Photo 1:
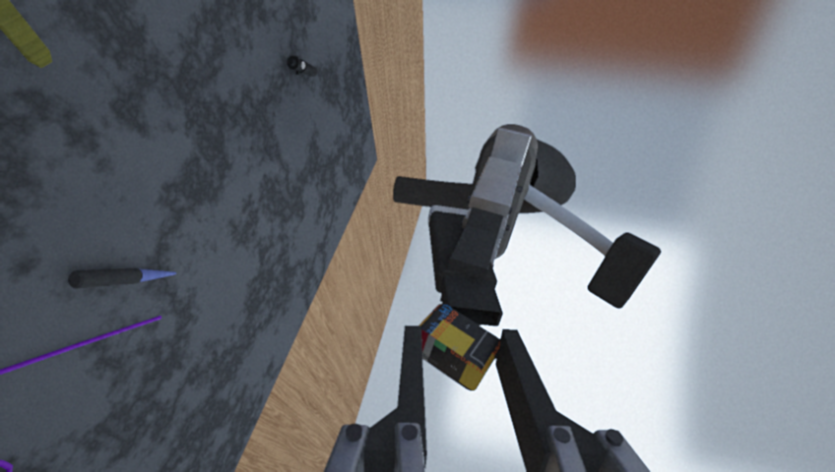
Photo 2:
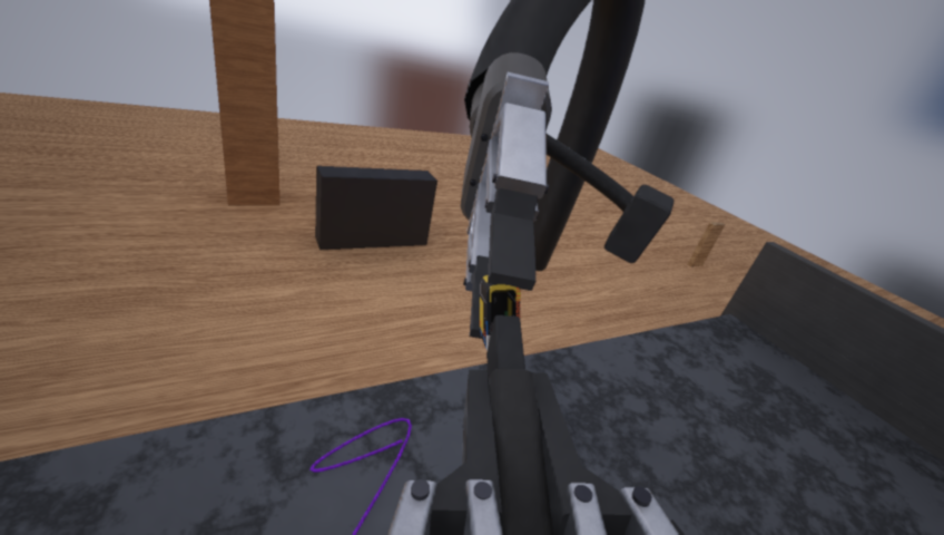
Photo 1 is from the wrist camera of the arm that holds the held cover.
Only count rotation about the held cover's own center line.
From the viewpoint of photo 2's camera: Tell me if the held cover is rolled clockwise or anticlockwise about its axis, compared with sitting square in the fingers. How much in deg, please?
Anticlockwise, 10°
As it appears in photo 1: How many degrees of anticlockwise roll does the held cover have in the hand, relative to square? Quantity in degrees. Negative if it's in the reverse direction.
-10
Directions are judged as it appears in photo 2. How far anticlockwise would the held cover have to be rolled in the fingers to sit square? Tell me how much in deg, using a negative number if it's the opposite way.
-10
